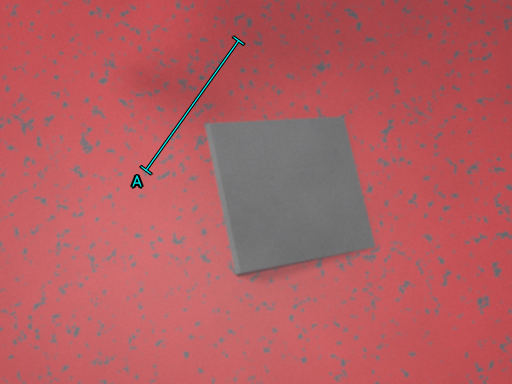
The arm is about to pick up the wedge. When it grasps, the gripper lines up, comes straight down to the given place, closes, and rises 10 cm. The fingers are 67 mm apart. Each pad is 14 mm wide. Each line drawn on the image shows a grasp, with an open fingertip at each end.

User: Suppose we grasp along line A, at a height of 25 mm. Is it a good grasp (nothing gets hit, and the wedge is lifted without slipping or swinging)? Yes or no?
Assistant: No
